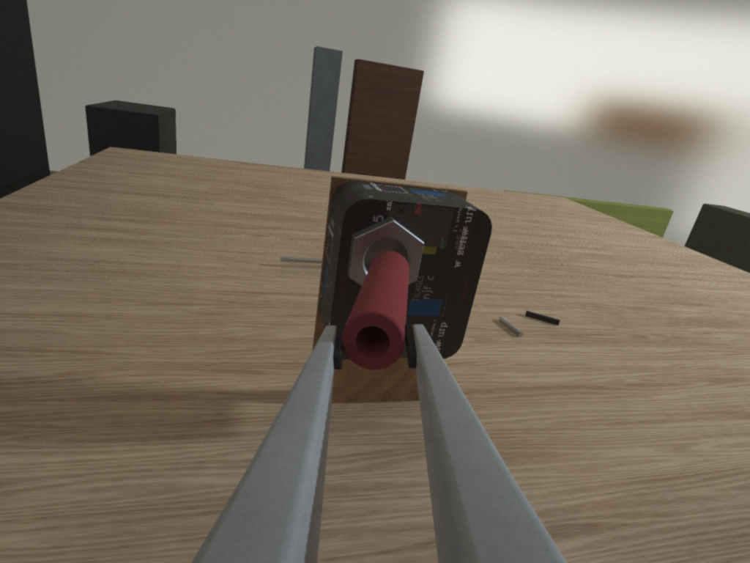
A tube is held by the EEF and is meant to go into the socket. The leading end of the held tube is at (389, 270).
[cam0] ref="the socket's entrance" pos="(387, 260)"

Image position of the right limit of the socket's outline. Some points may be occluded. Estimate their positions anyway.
(408, 258)
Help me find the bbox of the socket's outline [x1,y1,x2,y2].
[364, 238, 408, 281]
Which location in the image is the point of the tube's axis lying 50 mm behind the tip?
(381, 304)
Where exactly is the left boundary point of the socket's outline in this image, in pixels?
(364, 262)
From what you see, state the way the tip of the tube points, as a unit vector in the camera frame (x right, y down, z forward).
[0.09, -0.27, 0.96]
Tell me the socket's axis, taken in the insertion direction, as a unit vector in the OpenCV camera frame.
[-0.22, -0.41, 0.88]
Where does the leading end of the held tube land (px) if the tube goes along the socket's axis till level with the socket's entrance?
(386, 264)
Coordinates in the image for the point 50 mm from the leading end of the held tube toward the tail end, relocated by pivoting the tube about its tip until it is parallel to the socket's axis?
(423, 322)
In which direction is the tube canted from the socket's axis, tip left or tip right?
right
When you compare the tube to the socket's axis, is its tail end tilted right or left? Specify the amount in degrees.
left, 18°
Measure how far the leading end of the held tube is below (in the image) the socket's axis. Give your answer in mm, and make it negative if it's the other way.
2
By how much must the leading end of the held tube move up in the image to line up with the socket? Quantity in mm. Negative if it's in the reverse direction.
2
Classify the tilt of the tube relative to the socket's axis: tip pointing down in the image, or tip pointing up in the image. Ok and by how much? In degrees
down, 9°
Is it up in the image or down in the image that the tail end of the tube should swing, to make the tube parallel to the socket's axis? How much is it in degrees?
down, 9°
